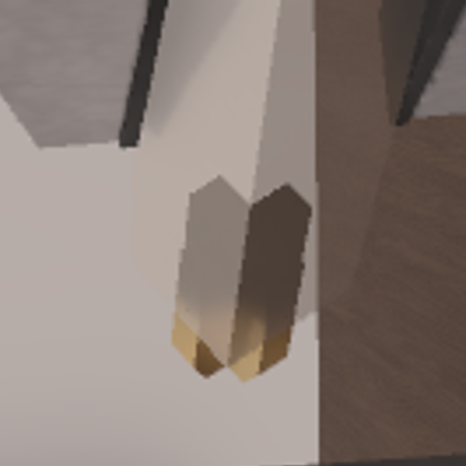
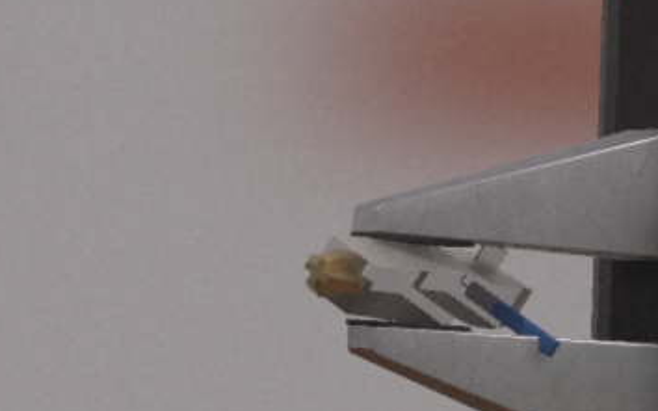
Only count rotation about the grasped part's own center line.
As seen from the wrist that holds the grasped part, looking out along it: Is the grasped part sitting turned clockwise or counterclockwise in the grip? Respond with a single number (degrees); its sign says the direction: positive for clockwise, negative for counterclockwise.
-31.4
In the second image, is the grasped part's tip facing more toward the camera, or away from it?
Toward
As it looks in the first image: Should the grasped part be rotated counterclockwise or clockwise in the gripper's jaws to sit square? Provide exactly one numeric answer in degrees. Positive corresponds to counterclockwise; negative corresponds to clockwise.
-31.4
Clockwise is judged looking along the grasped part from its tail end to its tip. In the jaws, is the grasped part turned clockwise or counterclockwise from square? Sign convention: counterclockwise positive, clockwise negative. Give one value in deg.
31.4
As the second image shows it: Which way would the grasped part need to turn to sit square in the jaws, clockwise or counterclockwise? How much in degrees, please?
Counterclockwise, 31.4 degrees
